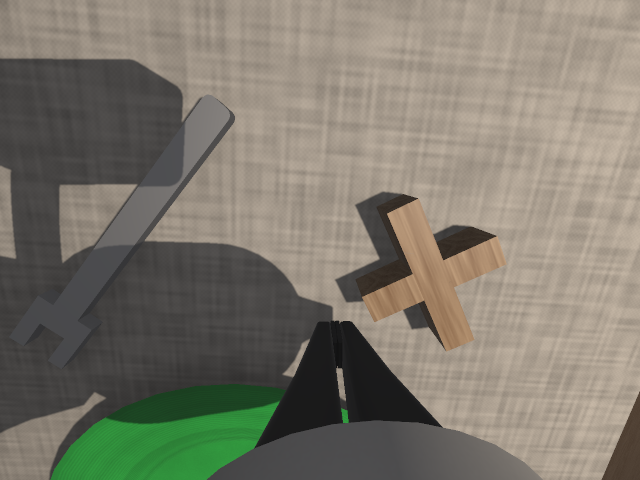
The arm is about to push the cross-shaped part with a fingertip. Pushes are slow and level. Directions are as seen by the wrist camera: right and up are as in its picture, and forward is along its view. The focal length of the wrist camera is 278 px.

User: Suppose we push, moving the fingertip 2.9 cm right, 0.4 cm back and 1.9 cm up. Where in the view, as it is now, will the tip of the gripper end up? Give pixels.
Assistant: (394, 296)

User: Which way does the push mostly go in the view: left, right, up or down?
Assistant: right

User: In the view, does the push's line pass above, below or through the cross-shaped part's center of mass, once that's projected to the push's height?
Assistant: Through it

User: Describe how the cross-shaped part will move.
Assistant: It slides along with almost no turn.

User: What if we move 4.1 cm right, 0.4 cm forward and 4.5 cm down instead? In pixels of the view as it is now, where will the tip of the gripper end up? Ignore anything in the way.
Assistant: (413, 415)

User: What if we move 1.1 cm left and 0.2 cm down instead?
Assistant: (312, 335)
